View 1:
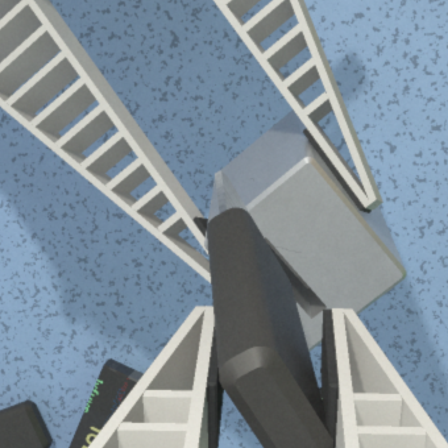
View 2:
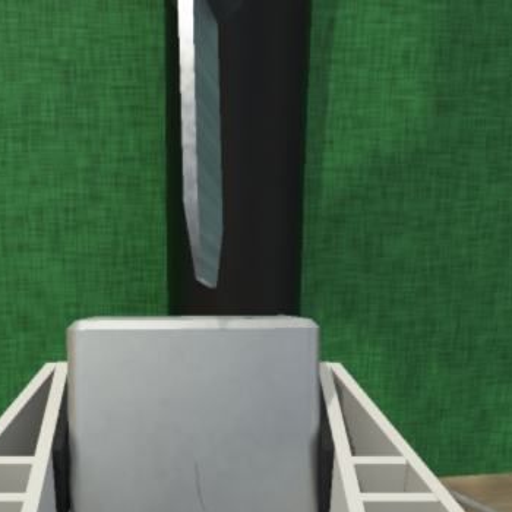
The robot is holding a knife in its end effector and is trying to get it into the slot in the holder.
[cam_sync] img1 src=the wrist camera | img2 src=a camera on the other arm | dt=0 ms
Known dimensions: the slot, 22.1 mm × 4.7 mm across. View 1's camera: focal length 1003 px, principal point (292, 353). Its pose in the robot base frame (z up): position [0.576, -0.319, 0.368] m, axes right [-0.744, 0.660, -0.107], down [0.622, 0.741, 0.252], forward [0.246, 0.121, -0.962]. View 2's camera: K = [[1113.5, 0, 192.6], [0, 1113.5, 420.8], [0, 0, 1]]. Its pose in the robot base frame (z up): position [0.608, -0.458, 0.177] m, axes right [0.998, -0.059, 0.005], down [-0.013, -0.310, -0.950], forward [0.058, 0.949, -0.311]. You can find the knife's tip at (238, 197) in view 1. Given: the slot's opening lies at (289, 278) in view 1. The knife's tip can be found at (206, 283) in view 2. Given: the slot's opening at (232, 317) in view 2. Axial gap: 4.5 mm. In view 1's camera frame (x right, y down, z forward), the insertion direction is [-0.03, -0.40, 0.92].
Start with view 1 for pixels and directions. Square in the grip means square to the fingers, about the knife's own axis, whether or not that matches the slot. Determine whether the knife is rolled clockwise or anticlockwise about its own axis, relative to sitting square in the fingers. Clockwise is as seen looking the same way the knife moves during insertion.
anticlockwise
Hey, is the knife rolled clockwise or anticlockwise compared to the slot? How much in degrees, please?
11° clockwise
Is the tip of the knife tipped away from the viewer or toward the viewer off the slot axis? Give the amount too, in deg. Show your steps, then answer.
If it were straight, the knife would be seen about 15° from end-on
It's seen about 19° from end-on
Its rear end leans 19 - 15 = 4° away from the viewer, so its tip points toward the viewer
So: 4° toward
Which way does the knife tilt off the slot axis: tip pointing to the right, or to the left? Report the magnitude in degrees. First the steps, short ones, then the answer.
Tip at (238, 197)
50 mm back along its center line: (255, 289)
If it were straight, that would be at (233, 272)
The difference has a component of 21.4 px to the right
At about 5.8 px/mm, that's 21.4 / 5.8 = 3.7 mm
Its rear end leans asin(3.7 / 50) = 4° that way, so its tip points to the left
So: 4° left
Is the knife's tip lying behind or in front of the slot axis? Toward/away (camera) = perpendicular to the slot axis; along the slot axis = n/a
in front
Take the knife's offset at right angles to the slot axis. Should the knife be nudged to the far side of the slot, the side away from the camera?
Yes
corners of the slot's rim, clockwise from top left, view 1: (250, 249), (266, 237), (327, 307), (311, 319)
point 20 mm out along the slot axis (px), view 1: (291, 310)
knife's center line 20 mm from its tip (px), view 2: (202, 117)
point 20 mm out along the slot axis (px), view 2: (232, 173)
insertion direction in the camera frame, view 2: [0.01, 0.99, 0.11]
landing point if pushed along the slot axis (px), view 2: (206, 320)
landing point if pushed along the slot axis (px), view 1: (238, 192)
